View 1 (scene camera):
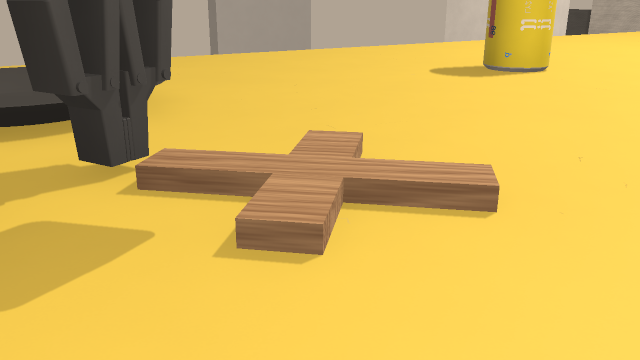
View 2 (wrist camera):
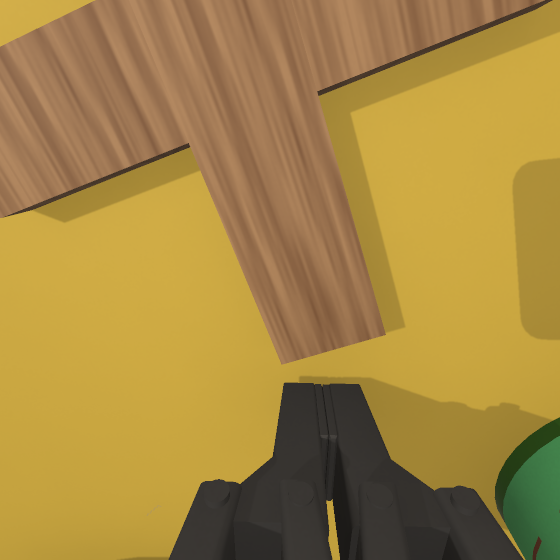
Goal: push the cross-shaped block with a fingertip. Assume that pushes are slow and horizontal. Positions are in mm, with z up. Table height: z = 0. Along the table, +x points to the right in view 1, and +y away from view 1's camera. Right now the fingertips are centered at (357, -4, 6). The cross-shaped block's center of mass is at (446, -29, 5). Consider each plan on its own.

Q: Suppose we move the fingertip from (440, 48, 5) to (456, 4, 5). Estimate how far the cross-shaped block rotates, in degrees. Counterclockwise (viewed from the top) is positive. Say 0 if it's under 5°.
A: -15

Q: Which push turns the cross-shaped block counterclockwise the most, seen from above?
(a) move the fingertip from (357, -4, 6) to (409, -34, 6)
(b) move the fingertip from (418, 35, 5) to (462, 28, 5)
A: (a)

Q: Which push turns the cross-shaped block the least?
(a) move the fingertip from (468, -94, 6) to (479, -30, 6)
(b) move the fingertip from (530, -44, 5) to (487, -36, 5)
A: (b)

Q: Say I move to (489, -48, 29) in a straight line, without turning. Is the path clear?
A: No.
